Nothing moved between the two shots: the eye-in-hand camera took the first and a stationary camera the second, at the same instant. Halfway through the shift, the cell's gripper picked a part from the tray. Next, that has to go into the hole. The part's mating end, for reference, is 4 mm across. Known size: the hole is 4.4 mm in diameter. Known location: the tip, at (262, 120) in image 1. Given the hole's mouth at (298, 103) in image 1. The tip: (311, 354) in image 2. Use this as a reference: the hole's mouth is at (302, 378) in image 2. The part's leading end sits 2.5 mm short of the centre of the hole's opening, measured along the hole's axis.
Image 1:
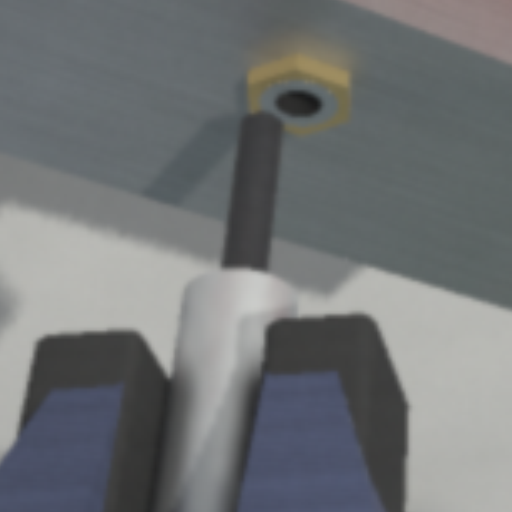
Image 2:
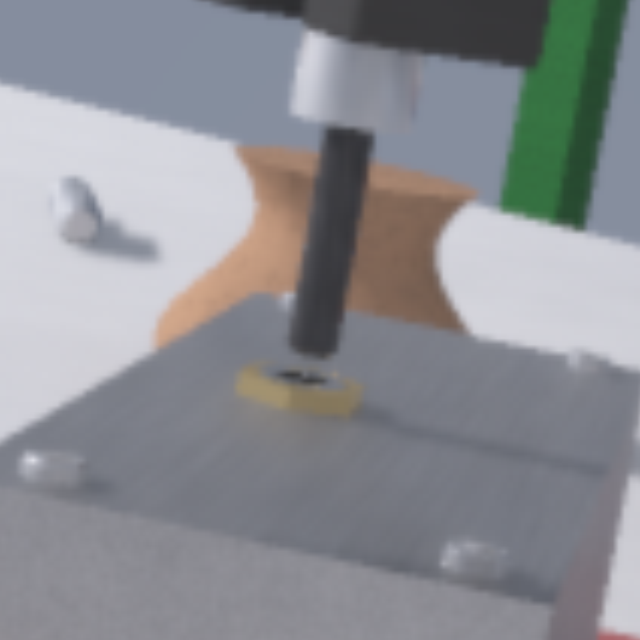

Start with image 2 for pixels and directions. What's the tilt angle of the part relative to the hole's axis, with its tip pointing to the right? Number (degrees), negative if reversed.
0
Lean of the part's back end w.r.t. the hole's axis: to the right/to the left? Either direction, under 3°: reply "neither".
neither
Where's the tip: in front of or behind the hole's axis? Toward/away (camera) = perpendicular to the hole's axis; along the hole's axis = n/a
in front
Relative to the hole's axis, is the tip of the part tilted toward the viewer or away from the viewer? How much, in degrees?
0°
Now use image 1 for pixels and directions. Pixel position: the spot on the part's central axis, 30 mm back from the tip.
(224, 437)
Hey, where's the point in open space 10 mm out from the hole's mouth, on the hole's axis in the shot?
(289, 196)
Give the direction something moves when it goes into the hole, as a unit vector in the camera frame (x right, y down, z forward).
[-0.01, -0.74, 0.67]
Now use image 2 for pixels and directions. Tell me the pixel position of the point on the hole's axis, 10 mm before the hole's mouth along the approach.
(325, 252)
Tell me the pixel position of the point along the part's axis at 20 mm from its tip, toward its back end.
(355, 96)
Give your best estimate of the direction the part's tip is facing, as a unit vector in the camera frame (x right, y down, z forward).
[-0.18, 0.97, 0.14]
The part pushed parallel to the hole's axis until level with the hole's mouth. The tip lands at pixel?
(305, 386)
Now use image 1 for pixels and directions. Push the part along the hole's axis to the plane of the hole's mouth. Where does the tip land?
(265, 97)
